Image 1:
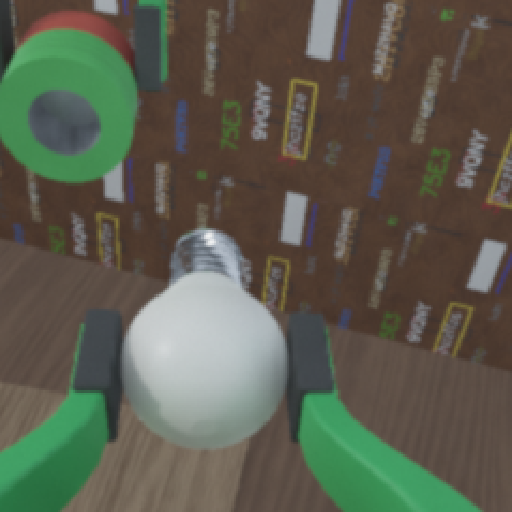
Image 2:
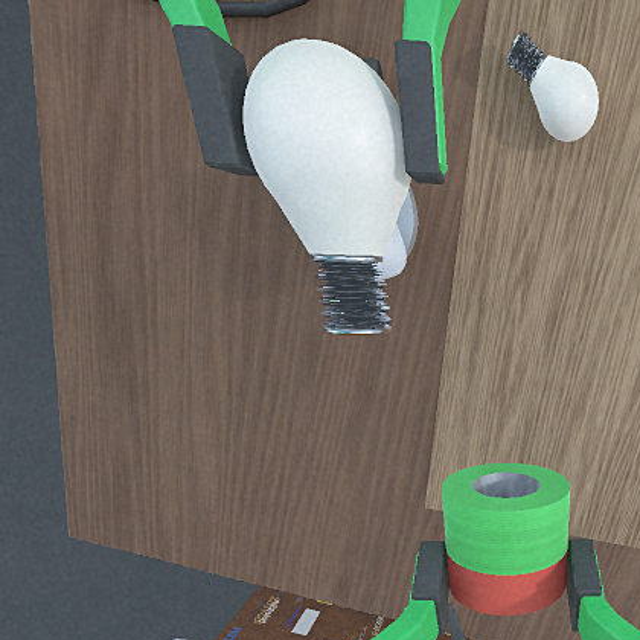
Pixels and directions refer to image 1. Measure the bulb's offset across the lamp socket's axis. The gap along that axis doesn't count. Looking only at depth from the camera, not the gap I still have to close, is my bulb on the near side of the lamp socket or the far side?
It's on the far side.
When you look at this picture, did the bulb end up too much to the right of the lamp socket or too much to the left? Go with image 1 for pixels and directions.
right
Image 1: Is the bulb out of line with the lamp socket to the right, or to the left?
right
